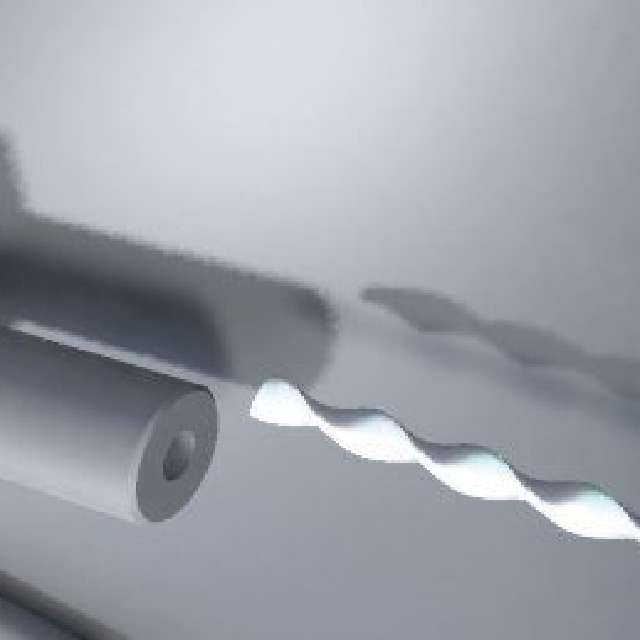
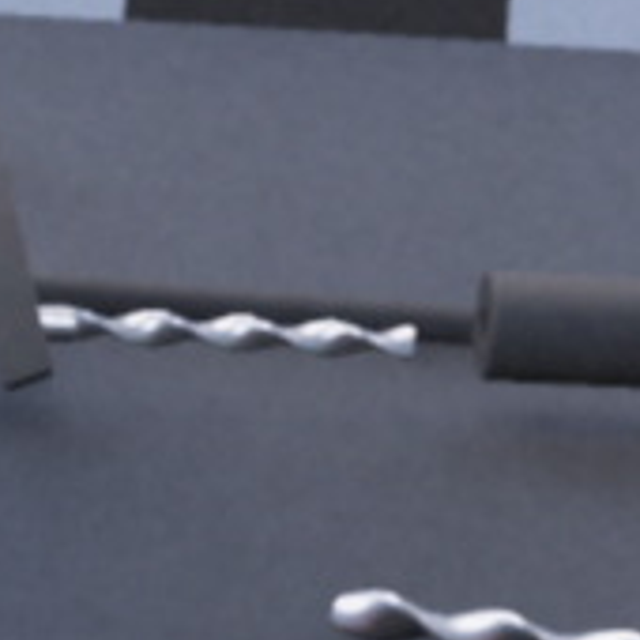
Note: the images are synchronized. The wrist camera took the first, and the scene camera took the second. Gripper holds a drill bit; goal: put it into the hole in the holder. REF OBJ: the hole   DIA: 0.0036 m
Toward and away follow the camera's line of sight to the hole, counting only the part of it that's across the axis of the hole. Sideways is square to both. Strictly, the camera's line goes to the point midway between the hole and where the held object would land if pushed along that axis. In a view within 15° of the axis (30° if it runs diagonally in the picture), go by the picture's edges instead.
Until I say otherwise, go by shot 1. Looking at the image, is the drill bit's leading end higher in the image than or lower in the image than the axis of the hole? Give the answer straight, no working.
Higher
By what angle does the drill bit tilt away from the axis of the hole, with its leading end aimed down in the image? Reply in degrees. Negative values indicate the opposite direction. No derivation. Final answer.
-2.6
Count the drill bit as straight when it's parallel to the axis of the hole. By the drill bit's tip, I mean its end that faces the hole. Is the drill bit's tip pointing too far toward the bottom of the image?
No
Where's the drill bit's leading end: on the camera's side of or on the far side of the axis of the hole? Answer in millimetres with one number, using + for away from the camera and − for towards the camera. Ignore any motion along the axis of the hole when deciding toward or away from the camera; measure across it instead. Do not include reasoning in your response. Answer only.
-5.4
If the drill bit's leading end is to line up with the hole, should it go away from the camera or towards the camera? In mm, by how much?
5.4 mm away
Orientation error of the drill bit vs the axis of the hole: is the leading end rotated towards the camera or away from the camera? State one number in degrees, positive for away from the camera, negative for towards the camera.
-3.9
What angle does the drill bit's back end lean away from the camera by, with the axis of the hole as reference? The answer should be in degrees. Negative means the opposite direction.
3.9
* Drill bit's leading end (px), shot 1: (262, 394)
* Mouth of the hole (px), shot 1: (179, 455)
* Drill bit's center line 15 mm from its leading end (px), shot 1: (457, 463)
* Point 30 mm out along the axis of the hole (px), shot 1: (557, 575)
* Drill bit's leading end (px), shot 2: (411, 344)
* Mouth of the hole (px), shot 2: (482, 325)
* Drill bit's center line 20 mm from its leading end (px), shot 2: (184, 332)
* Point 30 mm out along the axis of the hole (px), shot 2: (152, 309)
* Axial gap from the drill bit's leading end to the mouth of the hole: 7.6 mm
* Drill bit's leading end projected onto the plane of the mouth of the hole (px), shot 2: (497, 349)
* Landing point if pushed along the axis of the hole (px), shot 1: (171, 367)
